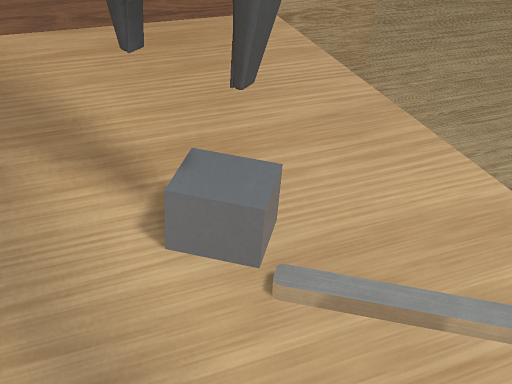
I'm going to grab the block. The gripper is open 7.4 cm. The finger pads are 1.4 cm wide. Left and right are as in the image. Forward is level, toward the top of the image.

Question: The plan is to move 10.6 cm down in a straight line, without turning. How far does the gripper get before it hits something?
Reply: About 7.9 cm
